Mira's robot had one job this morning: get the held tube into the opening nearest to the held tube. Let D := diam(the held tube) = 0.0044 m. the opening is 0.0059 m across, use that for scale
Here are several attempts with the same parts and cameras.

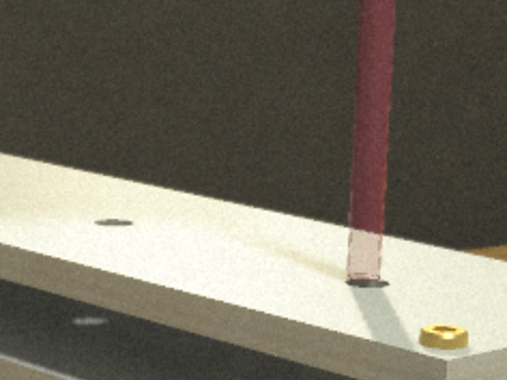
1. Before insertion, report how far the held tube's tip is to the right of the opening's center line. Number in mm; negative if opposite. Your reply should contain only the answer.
-0.5

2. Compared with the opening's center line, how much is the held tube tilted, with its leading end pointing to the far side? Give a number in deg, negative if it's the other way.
0.1
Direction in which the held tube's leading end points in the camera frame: [-0.03, 0.95, 0.31]

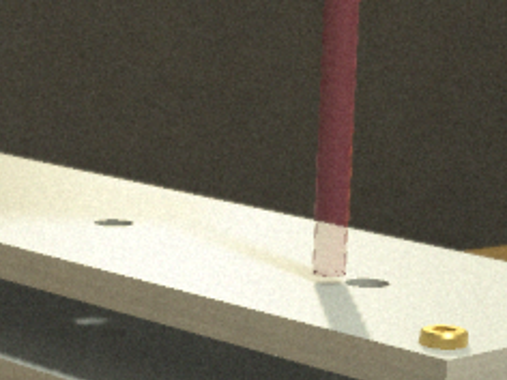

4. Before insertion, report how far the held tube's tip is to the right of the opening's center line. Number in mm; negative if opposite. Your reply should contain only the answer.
-5.0

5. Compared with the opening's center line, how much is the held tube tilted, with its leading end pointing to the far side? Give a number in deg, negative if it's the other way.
0.0
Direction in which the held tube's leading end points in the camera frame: [-0.03, 0.95, 0.31]

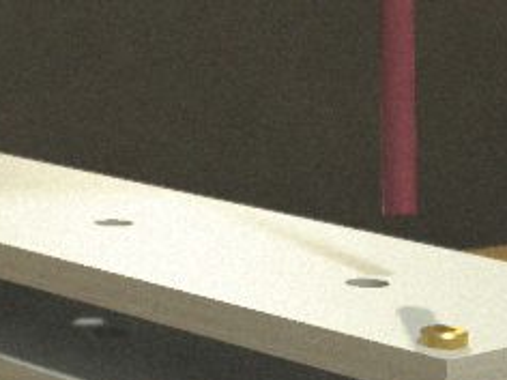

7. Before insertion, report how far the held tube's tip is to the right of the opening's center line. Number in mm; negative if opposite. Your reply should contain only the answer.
3.6

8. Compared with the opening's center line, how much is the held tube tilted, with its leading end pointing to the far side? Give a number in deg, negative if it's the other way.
-10.0
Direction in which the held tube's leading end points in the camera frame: [0.03, 0.99, 0.14]

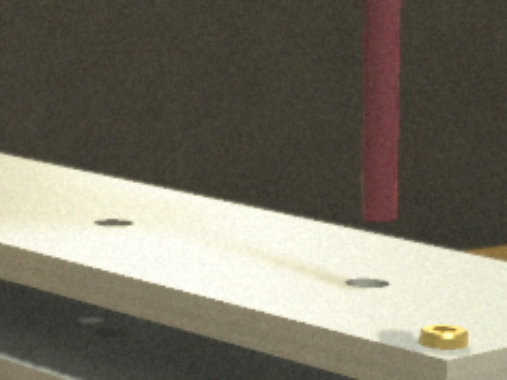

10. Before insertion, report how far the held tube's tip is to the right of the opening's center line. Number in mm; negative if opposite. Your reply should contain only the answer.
1.1

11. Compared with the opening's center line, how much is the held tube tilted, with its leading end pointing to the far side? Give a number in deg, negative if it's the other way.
1.4
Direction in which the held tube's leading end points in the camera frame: [0.02, 0.94, 0.33]

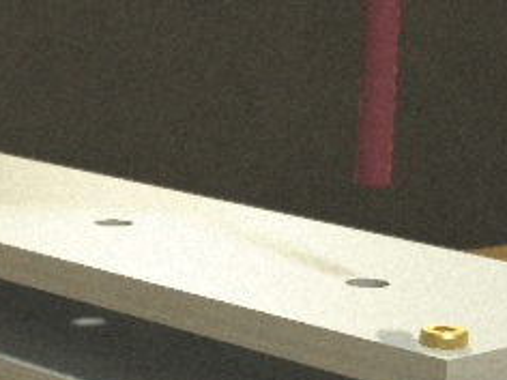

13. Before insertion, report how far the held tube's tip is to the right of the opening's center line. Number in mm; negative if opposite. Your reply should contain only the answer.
0.0

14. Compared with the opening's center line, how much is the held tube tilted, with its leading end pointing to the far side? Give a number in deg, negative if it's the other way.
0.0
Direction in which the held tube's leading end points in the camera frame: [-0.03, 0.95, 0.31]

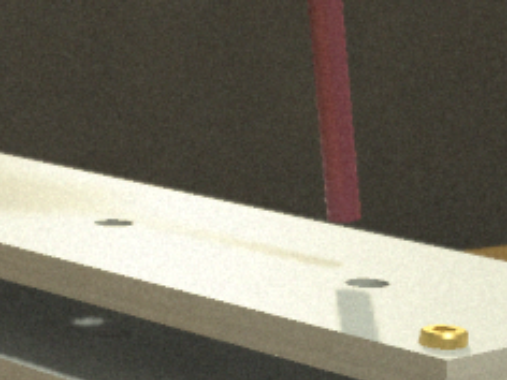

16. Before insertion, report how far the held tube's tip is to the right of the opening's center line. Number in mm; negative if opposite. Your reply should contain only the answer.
-3.5

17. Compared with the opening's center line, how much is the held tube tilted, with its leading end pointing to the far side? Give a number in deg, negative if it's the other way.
4.4
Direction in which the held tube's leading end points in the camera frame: [0.11, 0.92, 0.37]

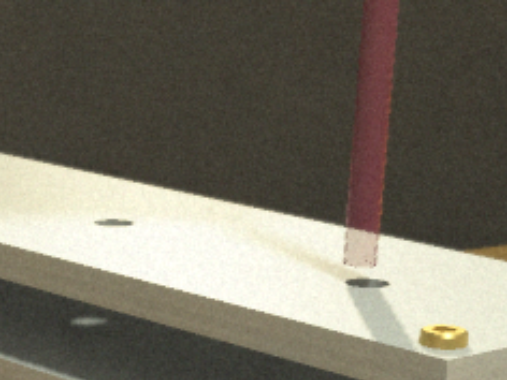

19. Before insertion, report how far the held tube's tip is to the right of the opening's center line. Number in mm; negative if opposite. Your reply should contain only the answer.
-1.1

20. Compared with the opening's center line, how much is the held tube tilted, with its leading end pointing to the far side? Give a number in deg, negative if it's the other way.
0.0
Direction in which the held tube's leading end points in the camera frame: [-0.06, 0.95, 0.31]
